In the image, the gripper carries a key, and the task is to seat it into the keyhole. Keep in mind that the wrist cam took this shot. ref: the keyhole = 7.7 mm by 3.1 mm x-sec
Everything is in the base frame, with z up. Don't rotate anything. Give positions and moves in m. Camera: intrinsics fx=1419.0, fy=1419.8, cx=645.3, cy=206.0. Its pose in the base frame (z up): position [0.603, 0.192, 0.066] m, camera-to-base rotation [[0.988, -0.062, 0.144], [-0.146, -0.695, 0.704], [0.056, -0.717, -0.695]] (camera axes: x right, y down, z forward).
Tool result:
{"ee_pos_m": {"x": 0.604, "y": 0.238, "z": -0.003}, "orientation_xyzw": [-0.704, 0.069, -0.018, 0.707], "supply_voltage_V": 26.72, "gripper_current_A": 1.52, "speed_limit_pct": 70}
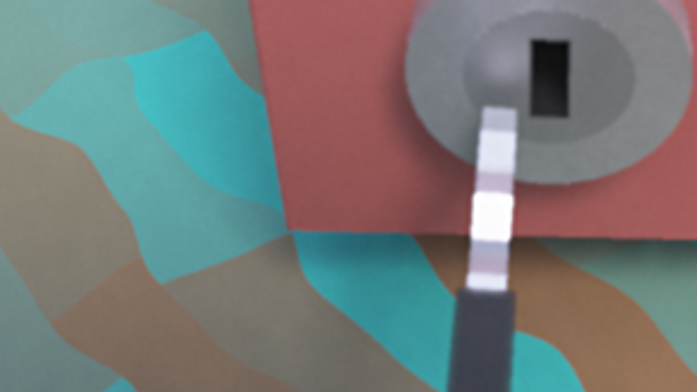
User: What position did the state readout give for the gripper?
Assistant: {"x": 0.604, "y": 0.238, "z": -0.003}

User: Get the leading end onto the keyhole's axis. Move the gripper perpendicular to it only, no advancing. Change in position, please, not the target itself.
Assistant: {"x": 0.004, "y": 0.000, "z": 0.002}
